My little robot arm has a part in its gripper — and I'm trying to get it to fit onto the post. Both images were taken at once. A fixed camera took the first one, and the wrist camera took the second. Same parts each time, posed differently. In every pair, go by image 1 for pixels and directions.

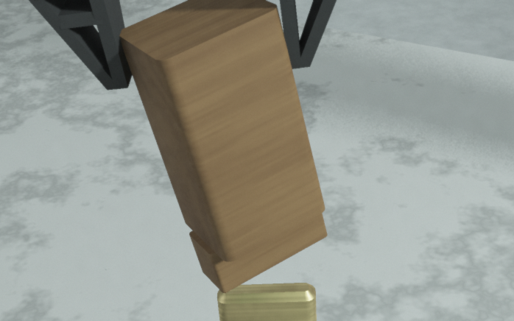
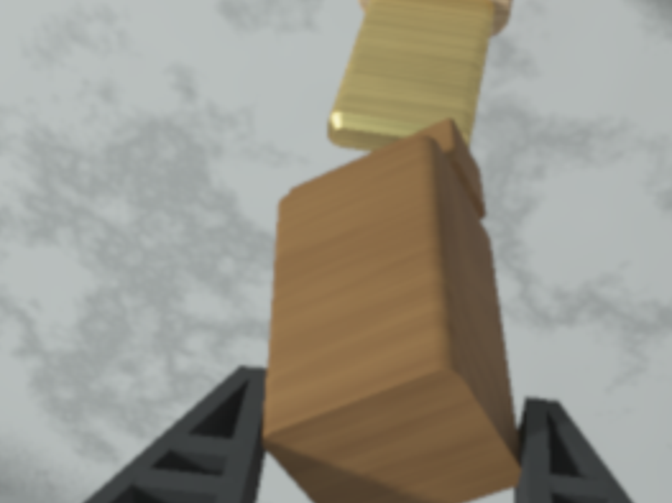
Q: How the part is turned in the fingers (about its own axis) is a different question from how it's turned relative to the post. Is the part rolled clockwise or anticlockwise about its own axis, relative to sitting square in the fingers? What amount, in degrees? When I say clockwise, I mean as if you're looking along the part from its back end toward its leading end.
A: Anticlockwise, 31 degrees
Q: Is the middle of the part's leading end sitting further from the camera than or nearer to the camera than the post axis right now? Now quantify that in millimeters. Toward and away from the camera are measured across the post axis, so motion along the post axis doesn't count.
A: 0 mm
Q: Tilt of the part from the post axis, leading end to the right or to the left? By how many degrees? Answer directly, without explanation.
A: Right, 10 degrees
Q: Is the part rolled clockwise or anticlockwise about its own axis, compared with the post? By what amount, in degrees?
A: Anticlockwise, 31 degrees
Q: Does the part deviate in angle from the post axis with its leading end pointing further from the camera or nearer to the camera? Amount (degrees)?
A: 0 degrees
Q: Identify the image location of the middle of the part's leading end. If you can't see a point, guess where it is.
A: (265, 254)

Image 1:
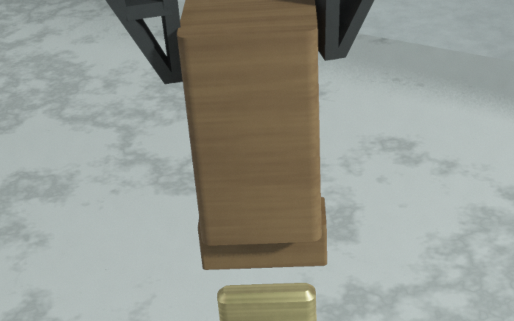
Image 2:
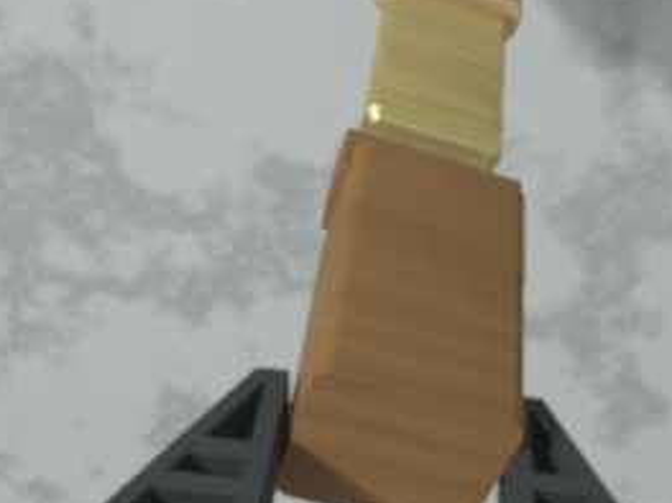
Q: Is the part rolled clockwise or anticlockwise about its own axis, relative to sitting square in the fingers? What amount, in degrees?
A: Clockwise, 13 degrees
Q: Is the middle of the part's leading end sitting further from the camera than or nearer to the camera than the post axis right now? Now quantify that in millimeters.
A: 0 mm
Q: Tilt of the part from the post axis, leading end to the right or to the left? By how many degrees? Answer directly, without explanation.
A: 0 degrees
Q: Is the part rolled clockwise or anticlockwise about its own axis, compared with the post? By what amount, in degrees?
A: 0 degrees
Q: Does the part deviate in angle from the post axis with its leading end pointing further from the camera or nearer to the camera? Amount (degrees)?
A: 0 degrees
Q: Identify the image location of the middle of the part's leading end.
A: (264, 253)

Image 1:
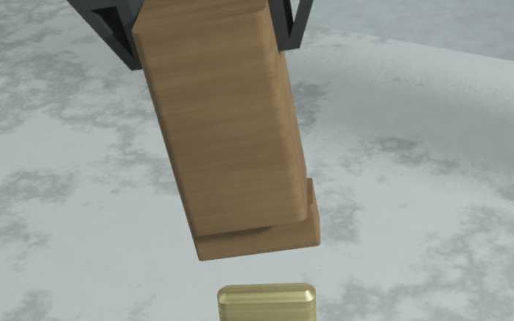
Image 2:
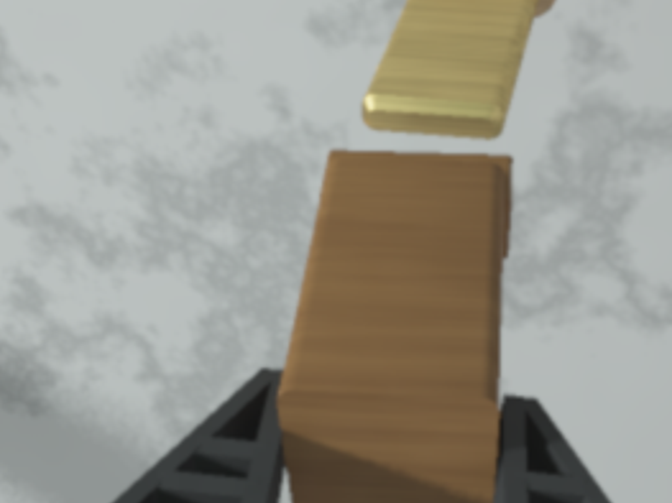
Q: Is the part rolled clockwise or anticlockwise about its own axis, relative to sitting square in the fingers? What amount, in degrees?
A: Anticlockwise, 6 degrees
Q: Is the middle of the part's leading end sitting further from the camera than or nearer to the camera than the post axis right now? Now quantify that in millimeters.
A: Further, 3 mm
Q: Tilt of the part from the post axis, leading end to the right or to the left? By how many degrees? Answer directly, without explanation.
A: Right, 8 degrees
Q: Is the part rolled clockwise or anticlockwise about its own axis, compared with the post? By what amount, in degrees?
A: Clockwise, 1 degree
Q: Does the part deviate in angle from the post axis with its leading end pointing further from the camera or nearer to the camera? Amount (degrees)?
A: Nearer, 1 degree
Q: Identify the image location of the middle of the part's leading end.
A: (260, 239)
